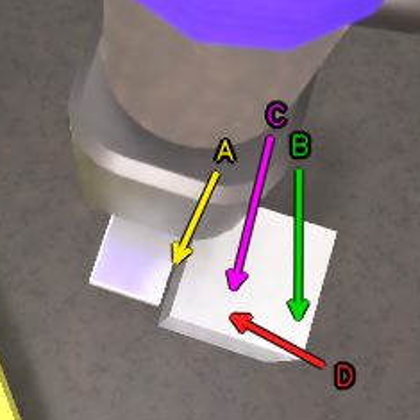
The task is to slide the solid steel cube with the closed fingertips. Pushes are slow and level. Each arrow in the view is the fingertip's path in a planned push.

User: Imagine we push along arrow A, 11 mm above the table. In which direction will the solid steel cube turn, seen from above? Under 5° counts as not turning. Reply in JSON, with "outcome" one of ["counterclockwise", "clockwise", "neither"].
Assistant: {"outcome": "counterclockwise"}
